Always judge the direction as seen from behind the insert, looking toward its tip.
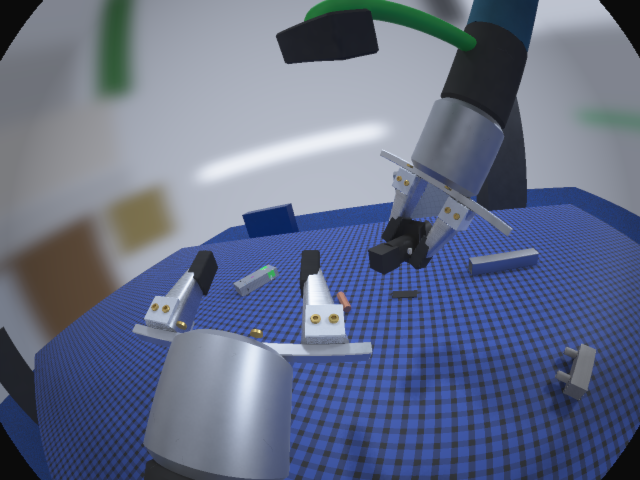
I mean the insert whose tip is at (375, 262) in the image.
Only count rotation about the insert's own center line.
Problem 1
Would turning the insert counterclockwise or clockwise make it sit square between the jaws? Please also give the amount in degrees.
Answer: 26° counterclockwise
